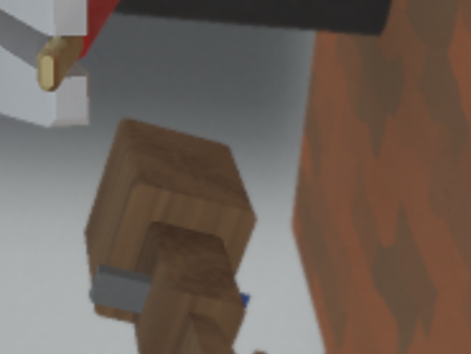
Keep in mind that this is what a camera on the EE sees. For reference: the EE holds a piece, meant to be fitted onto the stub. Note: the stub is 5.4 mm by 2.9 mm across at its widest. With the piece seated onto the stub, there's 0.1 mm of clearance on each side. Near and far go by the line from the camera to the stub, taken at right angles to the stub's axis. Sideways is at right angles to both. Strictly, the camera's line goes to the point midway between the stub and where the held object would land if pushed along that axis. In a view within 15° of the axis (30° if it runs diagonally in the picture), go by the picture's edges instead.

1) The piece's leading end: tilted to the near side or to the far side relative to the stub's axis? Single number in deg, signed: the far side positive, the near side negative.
-3
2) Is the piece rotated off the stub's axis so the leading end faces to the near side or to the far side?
near side
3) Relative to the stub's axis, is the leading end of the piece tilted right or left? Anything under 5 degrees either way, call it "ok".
left
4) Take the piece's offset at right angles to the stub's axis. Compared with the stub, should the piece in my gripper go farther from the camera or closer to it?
It should go closer to the camera.
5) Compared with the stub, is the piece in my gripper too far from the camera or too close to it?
It's too far from the camera.
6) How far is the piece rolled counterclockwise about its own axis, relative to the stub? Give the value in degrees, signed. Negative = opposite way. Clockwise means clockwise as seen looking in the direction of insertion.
-17
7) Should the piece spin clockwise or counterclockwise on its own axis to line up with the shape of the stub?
counterclockwise
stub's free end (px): [47, 71]
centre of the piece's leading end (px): [156, 191]
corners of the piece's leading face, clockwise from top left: [120, 114], [232, 145], [190, 262], [82, 236]
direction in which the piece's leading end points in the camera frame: [-0.17, -0.52, 0.84]
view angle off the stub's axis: 15 degrees
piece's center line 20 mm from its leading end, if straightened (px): [142, 244]
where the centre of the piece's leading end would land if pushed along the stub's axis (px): [158, 183]
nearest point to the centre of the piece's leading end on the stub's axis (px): [43, 78]
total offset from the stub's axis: 19.6 mm
